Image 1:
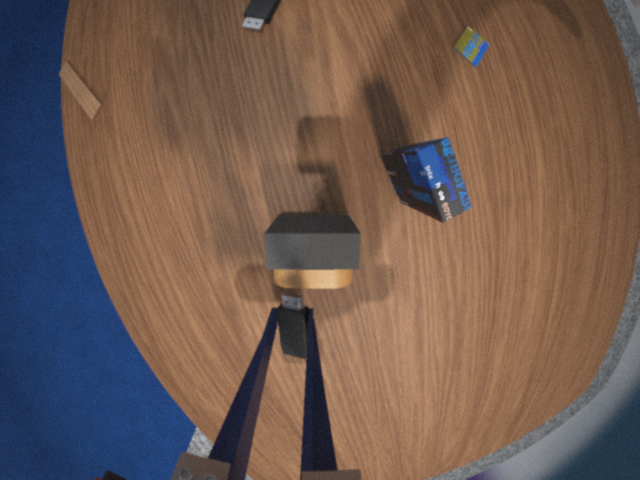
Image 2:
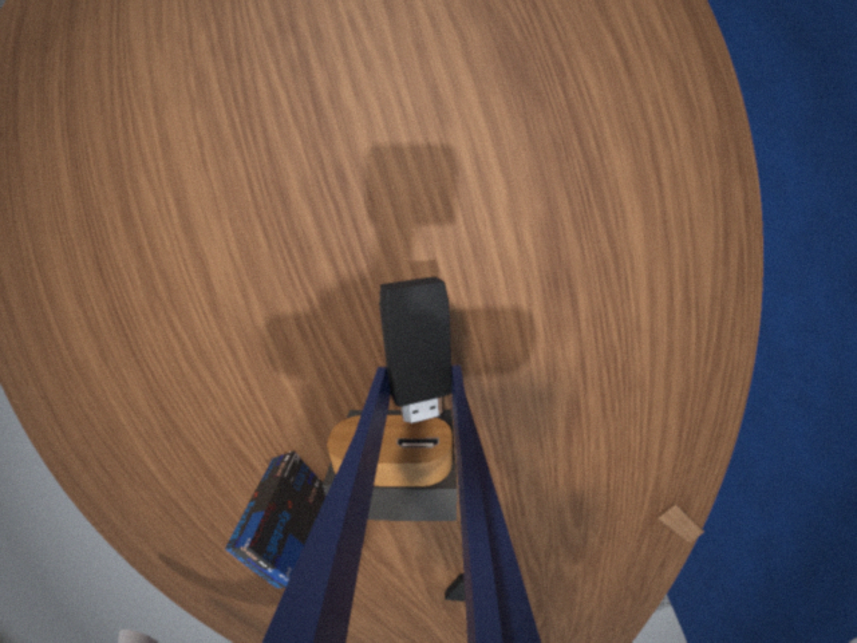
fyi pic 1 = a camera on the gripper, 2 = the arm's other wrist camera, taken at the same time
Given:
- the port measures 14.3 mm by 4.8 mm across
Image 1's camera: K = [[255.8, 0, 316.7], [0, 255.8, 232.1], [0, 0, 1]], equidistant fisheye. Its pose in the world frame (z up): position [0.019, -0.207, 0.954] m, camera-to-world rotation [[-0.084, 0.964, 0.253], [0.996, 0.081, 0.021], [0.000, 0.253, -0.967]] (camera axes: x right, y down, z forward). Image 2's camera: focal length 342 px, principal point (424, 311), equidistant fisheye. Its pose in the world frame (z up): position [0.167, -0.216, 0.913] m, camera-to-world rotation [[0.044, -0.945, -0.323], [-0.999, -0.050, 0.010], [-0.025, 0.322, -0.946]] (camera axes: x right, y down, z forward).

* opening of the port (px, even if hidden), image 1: (294, 280)
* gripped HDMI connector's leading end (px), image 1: (291, 295)
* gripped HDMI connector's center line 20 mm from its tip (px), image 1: (293, 321)
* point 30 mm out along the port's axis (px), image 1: (296, 322)
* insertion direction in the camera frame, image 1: [0.00, -0.97, -0.25]
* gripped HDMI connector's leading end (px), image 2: (422, 416)
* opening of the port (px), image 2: (417, 442)
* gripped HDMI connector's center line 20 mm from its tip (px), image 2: (418, 365)
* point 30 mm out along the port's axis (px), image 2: (412, 370)
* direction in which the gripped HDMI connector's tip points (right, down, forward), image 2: [0.06, 0.95, 0.32]
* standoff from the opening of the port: 11 mm
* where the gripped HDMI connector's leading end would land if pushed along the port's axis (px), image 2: (424, 440)
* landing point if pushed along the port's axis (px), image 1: (291, 278)
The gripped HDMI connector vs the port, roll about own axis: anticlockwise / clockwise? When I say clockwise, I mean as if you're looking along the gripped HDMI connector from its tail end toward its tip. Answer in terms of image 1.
anticlockwise
